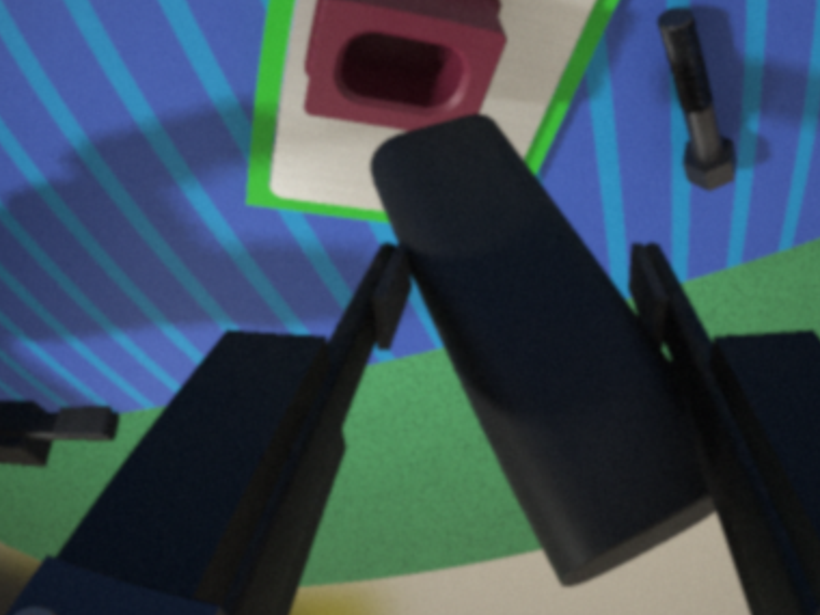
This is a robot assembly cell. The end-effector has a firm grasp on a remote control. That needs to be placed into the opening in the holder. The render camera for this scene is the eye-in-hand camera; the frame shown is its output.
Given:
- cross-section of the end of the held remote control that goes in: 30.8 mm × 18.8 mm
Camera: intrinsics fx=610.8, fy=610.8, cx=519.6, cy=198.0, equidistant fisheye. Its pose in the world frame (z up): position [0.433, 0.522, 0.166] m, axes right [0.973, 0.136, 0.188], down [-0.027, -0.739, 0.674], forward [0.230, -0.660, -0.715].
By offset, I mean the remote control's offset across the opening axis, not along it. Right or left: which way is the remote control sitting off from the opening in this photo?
right
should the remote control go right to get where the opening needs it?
no
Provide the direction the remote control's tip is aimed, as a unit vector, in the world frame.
[-0.24, -0.04, -0.97]
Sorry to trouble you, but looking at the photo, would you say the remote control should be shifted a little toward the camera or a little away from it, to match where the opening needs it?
toward
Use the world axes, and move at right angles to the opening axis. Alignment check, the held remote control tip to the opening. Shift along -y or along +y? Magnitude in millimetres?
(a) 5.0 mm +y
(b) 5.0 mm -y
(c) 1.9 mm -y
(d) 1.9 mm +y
a
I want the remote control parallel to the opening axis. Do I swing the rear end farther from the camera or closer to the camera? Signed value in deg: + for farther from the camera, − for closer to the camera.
1
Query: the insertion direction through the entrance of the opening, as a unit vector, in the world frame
[0.00, 0.00, -1.00]
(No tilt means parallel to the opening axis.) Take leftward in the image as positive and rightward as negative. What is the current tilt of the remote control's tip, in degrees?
14°
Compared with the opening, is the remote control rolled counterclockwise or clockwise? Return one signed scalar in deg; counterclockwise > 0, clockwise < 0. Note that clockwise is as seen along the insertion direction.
21
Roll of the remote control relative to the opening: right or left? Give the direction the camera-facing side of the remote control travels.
Left
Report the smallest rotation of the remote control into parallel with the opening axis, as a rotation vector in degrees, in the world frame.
[2, -14, 0]
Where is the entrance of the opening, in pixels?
(402, 74)
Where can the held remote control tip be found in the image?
(436, 156)
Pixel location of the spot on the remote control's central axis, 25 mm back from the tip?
(478, 229)
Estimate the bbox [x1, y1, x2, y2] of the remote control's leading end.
[371, 114, 498, 197]
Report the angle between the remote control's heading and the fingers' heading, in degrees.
35
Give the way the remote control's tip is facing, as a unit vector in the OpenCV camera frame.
[-0.42, -0.62, 0.67]
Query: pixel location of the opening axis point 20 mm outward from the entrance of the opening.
(405, 119)
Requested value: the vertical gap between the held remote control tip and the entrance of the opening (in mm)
27.5
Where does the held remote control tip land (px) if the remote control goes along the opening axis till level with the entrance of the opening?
(428, 91)
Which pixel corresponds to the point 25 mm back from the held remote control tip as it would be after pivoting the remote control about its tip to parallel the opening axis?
(448, 237)
